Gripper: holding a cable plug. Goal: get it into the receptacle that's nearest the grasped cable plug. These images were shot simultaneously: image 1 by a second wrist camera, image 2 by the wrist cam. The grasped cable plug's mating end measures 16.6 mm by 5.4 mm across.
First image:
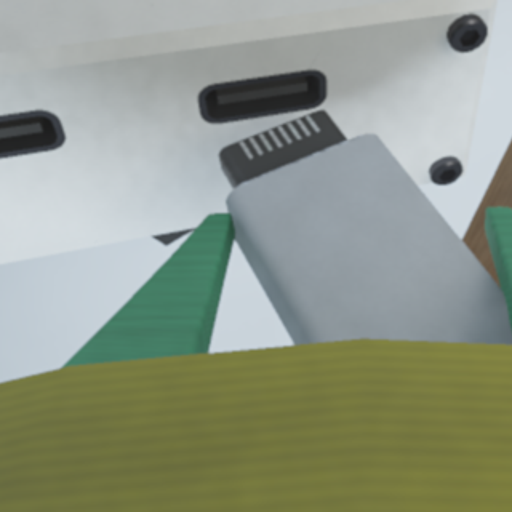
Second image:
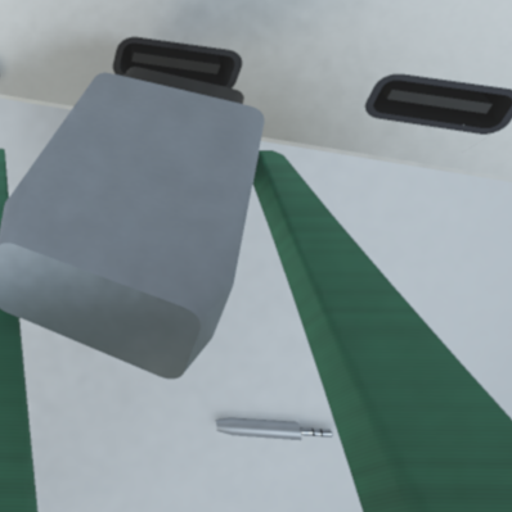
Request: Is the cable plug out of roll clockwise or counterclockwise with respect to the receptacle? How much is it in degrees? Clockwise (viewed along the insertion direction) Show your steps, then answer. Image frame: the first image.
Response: Across its tip, its midline runs from [219, 161] to [326, 119]
Matched to the receptacle, that would run from [218, 160] to [326, 120]
So it's rolled about 2° counterclockwise
=> counterclockwise, 2°
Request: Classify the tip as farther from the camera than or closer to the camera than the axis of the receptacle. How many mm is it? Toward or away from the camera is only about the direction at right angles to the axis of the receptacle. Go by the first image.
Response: 0.0 mm
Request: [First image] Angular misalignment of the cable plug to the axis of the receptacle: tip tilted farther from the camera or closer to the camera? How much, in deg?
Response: closer, 2°
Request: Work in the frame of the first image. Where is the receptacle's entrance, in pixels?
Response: [264, 97]
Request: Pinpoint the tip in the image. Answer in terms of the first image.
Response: [274, 139]
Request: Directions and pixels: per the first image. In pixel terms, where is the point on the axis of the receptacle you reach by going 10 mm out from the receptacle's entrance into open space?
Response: [276, 143]
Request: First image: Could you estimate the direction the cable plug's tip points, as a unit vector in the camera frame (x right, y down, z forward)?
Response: [-0.51, -0.65, 0.57]
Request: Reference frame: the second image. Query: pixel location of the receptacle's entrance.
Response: [175, 65]
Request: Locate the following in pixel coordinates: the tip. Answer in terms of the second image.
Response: [181, 93]
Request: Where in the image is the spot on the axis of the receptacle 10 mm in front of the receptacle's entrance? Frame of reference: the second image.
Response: [180, 96]
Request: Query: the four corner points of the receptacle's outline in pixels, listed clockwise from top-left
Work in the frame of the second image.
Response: [125, 41], [237, 57], [226, 89], [117, 73]
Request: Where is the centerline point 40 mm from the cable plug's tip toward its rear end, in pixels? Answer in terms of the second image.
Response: [107, 260]
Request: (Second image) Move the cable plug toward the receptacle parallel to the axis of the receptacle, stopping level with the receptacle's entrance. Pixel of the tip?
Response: [176, 65]
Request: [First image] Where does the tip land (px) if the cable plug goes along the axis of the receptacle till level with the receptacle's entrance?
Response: [263, 97]
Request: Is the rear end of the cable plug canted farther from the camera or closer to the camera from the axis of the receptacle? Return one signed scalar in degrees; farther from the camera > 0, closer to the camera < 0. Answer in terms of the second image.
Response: -6
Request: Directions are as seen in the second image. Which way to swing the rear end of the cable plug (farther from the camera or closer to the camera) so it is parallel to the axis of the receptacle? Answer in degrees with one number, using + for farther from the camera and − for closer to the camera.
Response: 6
